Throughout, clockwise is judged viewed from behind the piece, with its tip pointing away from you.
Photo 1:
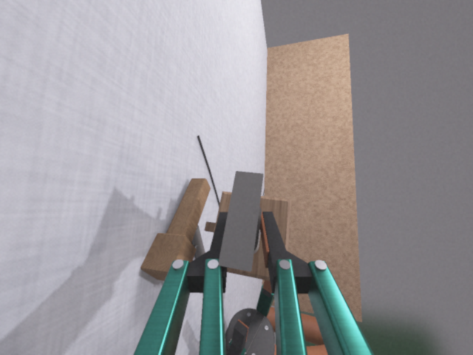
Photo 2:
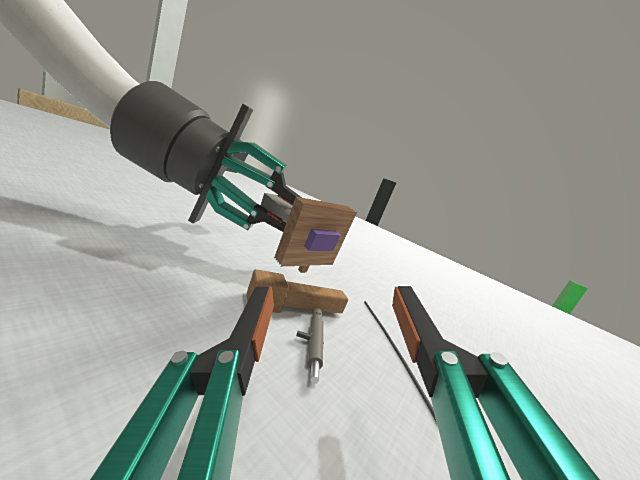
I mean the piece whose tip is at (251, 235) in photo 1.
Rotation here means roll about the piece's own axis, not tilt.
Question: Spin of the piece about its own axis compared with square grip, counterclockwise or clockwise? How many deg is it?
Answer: Clockwise, 10°
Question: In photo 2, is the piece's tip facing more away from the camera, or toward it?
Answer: Toward
